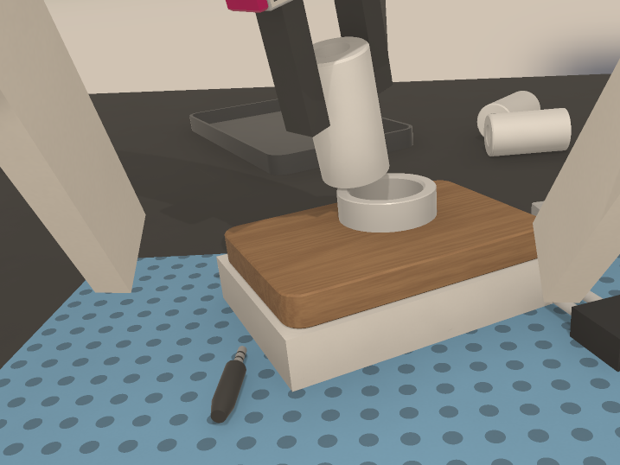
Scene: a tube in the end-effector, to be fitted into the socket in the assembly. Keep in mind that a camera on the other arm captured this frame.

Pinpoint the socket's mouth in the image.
x=386, y=187
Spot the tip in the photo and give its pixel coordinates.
x=355, y=170
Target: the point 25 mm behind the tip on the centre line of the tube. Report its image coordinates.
x=345, y=120
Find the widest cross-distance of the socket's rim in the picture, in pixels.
74
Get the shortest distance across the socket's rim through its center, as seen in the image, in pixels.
22
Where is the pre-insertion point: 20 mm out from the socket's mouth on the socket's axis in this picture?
x=383, y=142
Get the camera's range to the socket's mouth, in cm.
29.0 cm
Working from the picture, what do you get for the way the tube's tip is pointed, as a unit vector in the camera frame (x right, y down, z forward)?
[0.19, 0.80, 0.57]
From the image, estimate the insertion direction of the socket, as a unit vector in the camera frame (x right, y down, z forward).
[0.08, 0.92, 0.39]
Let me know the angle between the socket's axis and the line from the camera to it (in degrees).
72
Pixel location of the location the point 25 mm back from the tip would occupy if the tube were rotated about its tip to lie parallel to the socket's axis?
x=351, y=115
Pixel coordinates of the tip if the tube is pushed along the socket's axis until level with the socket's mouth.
x=356, y=180
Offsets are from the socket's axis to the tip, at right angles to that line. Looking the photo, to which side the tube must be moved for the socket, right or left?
Right
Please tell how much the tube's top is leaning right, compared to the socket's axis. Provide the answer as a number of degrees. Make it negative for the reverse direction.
-6
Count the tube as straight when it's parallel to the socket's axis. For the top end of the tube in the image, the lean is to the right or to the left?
left
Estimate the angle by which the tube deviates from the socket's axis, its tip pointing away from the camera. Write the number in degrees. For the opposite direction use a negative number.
12
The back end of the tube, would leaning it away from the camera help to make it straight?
Yes
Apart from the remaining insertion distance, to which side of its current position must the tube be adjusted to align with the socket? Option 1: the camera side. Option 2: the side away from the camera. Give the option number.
1
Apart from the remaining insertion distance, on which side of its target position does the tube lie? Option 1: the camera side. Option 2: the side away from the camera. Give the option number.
2
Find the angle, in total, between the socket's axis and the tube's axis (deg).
14
